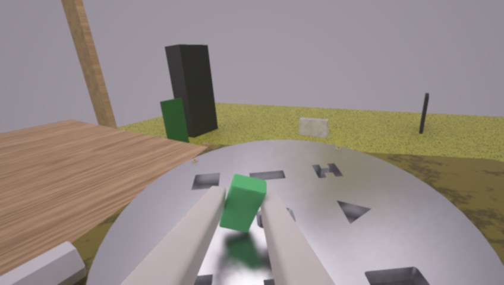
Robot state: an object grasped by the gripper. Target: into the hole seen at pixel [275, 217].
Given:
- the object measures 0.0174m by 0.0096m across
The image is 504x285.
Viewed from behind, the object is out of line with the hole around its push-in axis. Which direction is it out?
Clockwise

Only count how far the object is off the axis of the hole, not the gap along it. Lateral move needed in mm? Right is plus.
25 mm

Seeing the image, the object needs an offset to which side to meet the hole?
The right

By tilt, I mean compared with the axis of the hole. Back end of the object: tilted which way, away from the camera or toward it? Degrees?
Toward the camera, 13°

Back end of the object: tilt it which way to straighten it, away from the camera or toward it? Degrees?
Away from the camera, 13°

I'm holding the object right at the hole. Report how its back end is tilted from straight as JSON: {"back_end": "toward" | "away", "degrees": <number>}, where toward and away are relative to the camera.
{"back_end": "toward", "degrees": 13}

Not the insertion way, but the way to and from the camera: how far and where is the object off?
8 mm too close to the camera

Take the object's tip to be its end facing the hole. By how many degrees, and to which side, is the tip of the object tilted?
19° to the left

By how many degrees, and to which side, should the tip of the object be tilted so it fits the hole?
19° to the right

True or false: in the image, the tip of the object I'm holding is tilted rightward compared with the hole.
False
